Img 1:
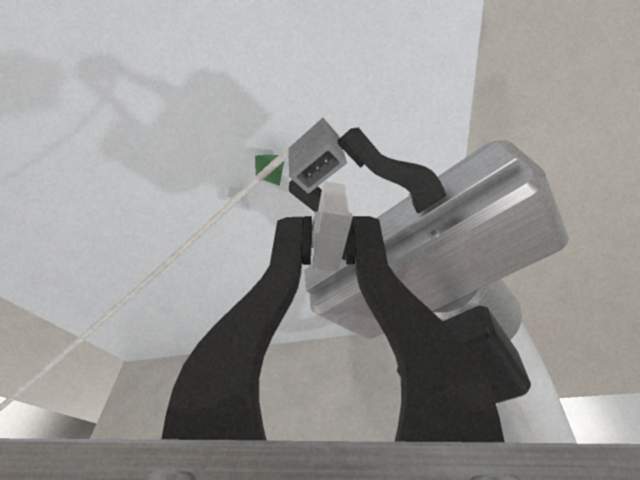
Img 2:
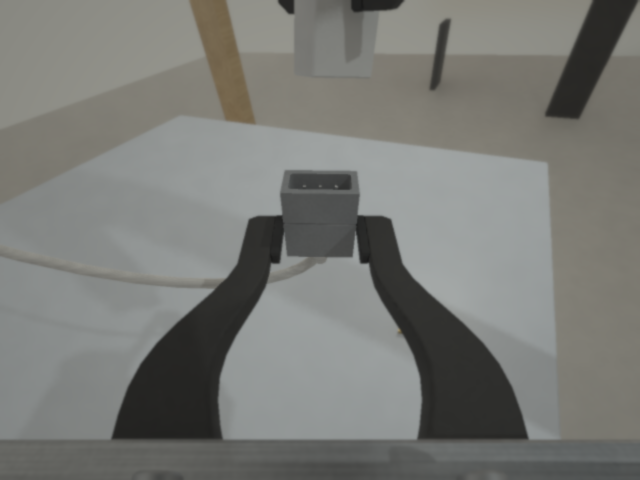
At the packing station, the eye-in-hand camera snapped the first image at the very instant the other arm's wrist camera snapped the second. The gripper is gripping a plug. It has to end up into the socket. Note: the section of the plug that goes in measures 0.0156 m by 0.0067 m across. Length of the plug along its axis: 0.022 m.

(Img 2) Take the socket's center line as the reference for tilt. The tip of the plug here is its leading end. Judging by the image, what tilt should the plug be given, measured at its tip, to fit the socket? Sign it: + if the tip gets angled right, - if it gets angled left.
2.9°

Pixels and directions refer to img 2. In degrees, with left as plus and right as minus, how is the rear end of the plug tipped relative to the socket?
-2.9°

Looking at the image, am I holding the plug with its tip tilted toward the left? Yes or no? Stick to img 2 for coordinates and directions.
Yes

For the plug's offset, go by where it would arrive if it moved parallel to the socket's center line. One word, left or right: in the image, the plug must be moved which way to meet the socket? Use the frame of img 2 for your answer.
left

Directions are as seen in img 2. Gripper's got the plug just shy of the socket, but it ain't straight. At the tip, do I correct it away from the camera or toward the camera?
Away

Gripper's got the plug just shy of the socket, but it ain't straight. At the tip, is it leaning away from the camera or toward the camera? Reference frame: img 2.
Toward
